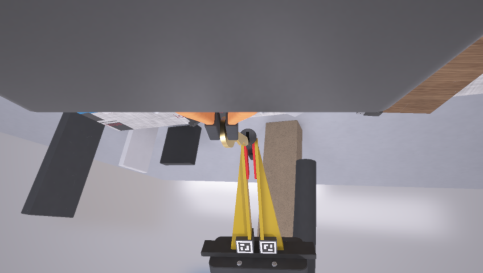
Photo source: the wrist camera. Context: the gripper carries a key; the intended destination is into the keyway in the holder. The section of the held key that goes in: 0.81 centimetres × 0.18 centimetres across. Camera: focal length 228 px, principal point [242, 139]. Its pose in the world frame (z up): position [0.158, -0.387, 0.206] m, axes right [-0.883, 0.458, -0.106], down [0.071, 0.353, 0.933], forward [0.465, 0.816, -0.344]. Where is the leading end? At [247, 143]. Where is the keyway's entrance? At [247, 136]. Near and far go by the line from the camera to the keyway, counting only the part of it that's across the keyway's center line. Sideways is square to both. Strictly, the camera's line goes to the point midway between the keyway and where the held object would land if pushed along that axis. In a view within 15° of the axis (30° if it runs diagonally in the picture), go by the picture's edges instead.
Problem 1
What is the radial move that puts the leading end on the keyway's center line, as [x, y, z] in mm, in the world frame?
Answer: [0.3, -0.7, -5.9]

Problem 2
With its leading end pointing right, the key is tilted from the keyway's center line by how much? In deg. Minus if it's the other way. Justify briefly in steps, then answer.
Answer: Leading end at [247, 143]
50 mm back along its center line: [222, 129]
If it were straight, that would be at [237, 120]
The difference has a component of 17.3 px left
At about 1.8 px/mm, that's 17.3 / 1.8 = 9.6 mm
Its tail end leans asin(9.6 / 50) = 11° that way, so its leading end points right
Answer: +11

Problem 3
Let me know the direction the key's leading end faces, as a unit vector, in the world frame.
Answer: [0.19, 0.96, -0.20]

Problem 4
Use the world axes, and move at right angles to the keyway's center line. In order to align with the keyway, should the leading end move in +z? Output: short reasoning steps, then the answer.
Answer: Move right ≈ 2.1 mm, along [-0.86, 0.28, -0.43]
Move away from the camera ≈ 5.6 mm, along [0.38, -0.23, -0.90]
z: 2.1 × -0.43 + 5.6 × -0.9 = -5.9 mm
Answer: No

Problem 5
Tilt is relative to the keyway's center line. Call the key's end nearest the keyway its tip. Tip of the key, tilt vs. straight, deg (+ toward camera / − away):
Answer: -2°

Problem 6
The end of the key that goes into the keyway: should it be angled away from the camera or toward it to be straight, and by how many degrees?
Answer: Toward the camera, 2°

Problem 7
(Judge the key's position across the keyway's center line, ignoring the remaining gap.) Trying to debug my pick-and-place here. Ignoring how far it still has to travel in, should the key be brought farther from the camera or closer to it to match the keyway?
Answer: Farther

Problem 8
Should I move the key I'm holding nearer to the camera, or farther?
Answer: I should move it farther.

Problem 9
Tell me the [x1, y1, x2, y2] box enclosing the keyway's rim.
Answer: [246, 131, 249, 142]

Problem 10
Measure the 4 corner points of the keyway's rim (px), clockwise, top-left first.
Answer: [246, 131], [249, 131], [249, 142], [246, 142]

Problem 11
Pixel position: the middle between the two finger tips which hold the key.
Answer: [224, 129]

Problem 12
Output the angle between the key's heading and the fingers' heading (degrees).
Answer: 19 degrees

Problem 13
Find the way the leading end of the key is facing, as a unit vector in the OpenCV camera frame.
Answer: [0.29, 0.17, 0.94]

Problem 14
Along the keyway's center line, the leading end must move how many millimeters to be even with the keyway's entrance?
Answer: Unclear from this far: probably 0 to 10 mm. A closer look would settle it.

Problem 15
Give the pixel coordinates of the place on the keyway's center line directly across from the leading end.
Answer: [247, 135]

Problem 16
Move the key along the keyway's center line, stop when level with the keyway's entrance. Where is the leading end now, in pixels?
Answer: [247, 144]
